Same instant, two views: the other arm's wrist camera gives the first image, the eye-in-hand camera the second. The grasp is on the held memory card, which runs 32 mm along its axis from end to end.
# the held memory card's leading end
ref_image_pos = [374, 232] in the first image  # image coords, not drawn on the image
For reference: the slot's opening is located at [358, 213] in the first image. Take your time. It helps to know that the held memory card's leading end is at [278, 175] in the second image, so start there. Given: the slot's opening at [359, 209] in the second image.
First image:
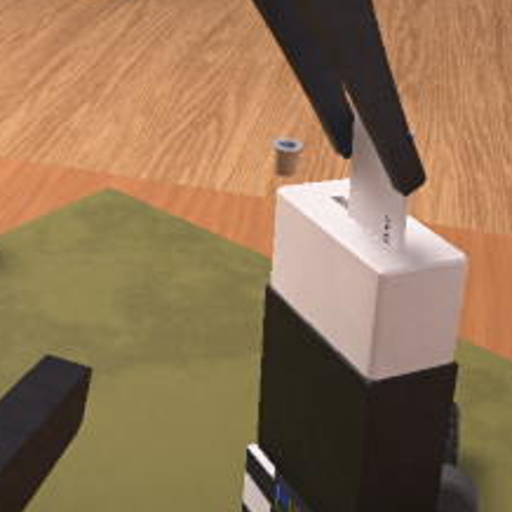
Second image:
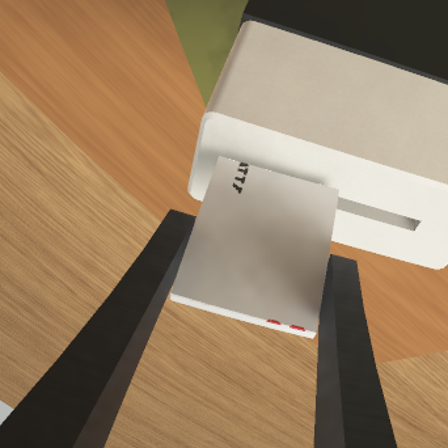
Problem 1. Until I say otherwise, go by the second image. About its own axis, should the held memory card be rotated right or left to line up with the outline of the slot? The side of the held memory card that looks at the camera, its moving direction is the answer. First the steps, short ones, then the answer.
Across its leading end, its midline runs from [218, 158] to [338, 192]
Matched to the slot, that would run from [219, 157] to [337, 193]
So it's rolled about 2° left
=> right
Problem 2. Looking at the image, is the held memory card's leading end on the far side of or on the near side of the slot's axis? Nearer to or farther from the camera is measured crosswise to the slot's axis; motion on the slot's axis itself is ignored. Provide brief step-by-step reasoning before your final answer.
The second image: leading end at [278, 175], slot at [359, 209]
The first image: leading end at [374, 232], slot at [358, 213]
Let g be the gap along the axis, d the offset away from the second image's camera, and s the offset to the right in the second image
s ≈ -17.2 mm
In the second image it looks -4.3 mm out along the axis: 0.78 g + 0.62 d + 0.05 s = -4.3
In the first image it looks 4.9 mm across the axis (right is positive): 0.74 d - 0.67 s = 4.9
Solving: g = 2.7 mm, d = -9.0 mm
=> near side
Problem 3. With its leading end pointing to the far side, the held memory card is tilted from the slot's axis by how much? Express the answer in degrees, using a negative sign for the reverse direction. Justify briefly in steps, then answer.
If it were straight, the held memory card would be seen about 50° from end-on
It's seen about 48° from end-on
Its tail end leans 50 - 48 = 2° to the near side, so its leading end points to the far side
=> 2
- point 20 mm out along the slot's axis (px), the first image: [365, 146]
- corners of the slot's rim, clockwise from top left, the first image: [329, 197], [341, 195], [388, 229], [375, 231]
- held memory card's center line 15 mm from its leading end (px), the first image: [379, 179]
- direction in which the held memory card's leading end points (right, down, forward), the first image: [-0.09, 0.91, 0.40]
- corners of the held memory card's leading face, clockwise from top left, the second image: [219, 155], [339, 189], [336, 195], [217, 162]
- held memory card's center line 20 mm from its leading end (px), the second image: [257, 258]
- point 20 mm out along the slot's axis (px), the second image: [348, 291]
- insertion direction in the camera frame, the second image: [0.14, -0.66, 0.73]
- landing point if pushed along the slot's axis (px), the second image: [281, 165]
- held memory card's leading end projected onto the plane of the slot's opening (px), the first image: [373, 241]
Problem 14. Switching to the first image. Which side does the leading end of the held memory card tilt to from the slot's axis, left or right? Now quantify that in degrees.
right, 2°
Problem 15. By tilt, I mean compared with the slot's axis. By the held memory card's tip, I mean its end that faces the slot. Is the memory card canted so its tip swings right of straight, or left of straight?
Right
